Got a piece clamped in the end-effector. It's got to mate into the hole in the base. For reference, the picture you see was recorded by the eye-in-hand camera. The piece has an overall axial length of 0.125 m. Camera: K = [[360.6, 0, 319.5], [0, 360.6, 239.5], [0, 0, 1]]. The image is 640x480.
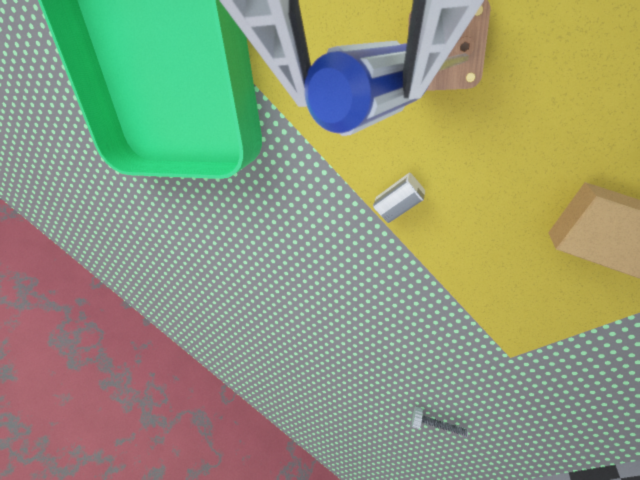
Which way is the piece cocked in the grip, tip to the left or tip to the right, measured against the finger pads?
Right

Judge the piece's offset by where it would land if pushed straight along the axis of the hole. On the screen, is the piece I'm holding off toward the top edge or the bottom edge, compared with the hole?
bottom

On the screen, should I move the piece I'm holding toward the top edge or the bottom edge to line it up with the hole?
top

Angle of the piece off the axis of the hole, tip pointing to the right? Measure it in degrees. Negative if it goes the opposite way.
15

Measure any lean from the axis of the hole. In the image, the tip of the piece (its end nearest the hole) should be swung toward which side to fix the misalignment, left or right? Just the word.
left

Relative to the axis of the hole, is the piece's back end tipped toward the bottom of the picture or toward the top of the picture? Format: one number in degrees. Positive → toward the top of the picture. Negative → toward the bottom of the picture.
0

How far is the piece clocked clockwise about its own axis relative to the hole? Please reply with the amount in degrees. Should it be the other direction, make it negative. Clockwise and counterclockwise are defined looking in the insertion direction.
1
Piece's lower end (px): (464, 57)
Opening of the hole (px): (464, 47)
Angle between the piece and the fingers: 51 degrees
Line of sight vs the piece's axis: 13 degrees

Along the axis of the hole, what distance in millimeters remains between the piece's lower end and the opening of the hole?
Can't tell exactly from nearly end-on: about 7 to 29 mm. A look from the side would settle it.
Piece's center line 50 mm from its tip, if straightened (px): (469, 69)
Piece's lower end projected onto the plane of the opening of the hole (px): (464, 56)
